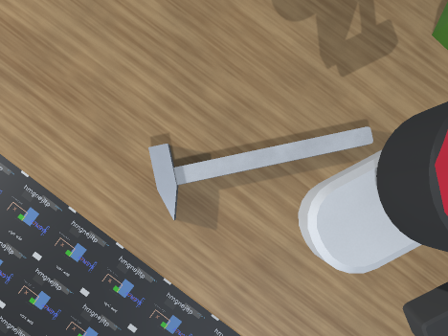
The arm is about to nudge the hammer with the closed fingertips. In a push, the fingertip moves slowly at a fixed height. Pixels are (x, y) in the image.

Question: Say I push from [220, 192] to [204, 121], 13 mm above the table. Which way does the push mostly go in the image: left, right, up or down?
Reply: up

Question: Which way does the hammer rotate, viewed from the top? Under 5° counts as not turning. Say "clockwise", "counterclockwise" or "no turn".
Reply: counterclockwise
